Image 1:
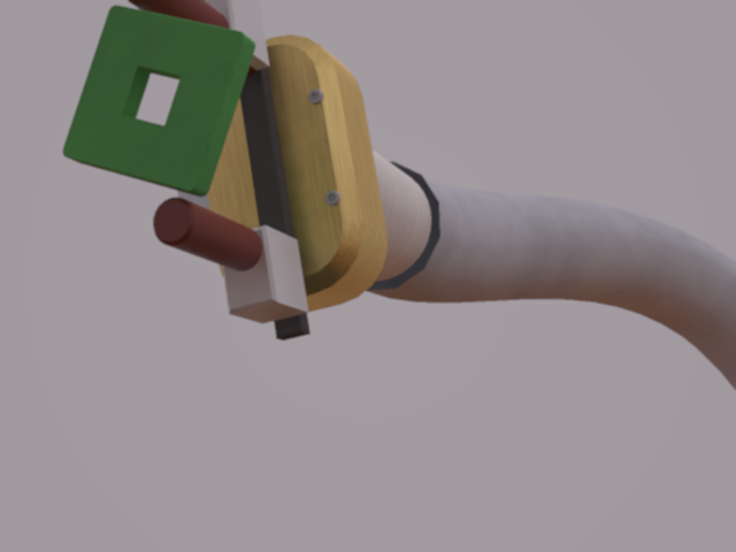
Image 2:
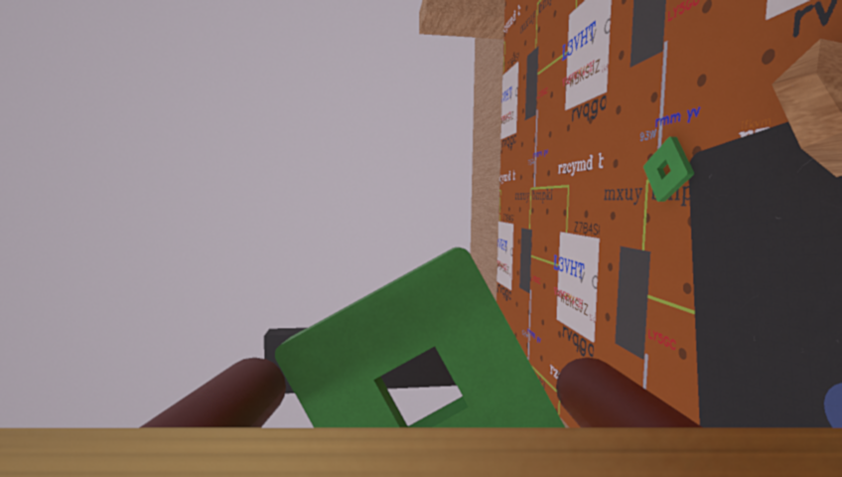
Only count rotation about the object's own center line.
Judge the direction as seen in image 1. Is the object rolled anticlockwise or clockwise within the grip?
clockwise
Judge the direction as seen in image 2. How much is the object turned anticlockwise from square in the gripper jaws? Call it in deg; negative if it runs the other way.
29
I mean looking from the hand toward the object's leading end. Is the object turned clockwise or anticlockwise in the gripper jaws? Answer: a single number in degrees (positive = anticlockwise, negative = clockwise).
29
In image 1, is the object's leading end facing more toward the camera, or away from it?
toward
